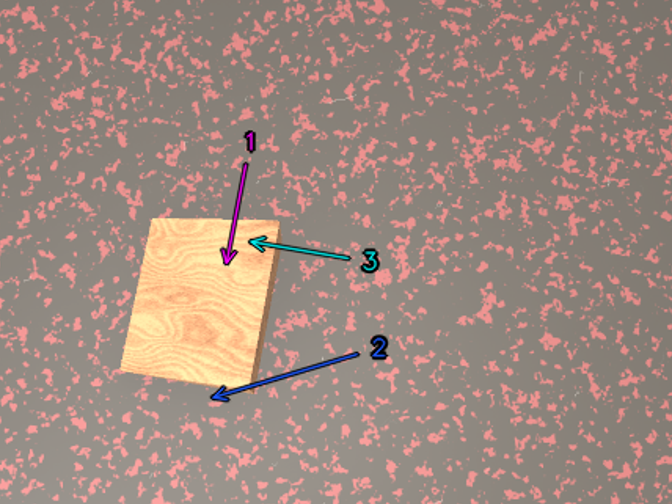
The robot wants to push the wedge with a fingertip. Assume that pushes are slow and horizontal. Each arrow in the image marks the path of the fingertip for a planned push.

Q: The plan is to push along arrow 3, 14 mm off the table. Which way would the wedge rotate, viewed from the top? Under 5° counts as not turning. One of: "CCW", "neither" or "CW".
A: CCW
